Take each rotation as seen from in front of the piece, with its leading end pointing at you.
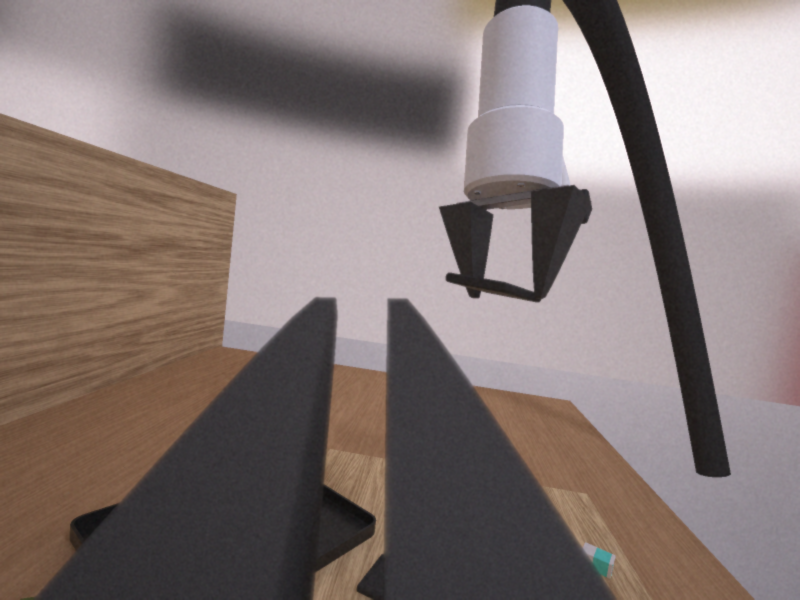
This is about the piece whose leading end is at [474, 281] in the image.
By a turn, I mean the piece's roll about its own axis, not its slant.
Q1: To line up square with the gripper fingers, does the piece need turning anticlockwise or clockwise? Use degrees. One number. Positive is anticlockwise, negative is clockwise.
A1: 10
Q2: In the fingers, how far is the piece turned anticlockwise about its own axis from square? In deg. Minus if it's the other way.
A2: -10
